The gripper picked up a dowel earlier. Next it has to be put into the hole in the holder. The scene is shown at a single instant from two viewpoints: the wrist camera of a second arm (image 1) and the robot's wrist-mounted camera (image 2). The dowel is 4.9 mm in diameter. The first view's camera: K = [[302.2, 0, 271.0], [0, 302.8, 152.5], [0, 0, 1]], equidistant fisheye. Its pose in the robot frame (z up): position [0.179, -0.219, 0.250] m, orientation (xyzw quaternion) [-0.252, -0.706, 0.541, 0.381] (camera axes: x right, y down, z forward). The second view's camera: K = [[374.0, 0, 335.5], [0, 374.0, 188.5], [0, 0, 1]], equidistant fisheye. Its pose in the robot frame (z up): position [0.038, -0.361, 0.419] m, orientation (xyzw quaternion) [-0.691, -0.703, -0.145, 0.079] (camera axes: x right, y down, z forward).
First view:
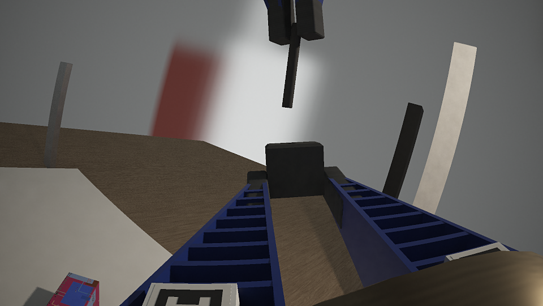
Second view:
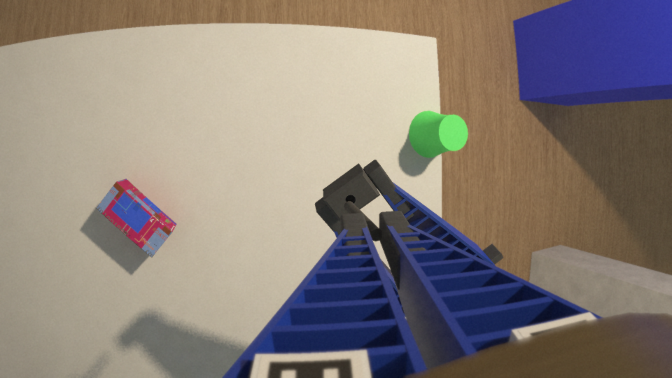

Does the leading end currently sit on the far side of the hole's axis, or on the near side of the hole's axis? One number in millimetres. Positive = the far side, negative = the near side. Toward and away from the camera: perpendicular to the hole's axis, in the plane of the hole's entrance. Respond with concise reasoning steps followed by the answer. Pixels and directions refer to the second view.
The second view: leading end at (348, 206), hole at (350, 199)
The first view: leading end at (286, 107), hole at (290, 143)
Let g be the gap along the axis, d the offset away from the second view's camera, and s the offset to the right in the second view
s ≈ -1.6 mm
In the second view it looks 2.7 mm out along the axis: 0.29 g + 0.96 d + 0.01 s = 2.7
In the first view it looks 16.9 mm out along the axis: 1.0 g - 0.07 d - 0.02 s = 16.9
Solving: g = 16.7 mm, d = -2.2 mm
Answer: -2.2
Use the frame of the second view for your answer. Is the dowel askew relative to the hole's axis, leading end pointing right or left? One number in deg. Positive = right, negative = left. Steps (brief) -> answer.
Leading end at (348, 206)
30 mm back along its center line: (368, 226)
If it were straight, that would be at (354, 228)
The difference has a component of 14.0 px right
At about 2.52 px/mm, that's 14.0 / 2.52 = 5.6 mm
Its tail end leans asin(5.6 / 30) = 11° that way, so its leading end points left
Answer: -11
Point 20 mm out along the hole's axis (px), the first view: (288, 100)
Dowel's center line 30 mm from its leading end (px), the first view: (294, 45)
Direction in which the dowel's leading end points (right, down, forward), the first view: [-0.12, 0.98, 0.18]
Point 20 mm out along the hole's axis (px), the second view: (353, 212)
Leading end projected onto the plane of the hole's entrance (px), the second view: (346, 196)
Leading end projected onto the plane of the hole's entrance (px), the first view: (288, 143)
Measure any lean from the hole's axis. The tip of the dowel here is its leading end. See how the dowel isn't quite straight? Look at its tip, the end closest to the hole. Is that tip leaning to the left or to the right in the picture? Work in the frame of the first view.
Left
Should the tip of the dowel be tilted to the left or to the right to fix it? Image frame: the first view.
The tip should be tilted to the right.
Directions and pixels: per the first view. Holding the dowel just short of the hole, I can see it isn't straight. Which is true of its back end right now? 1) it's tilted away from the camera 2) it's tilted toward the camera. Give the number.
2
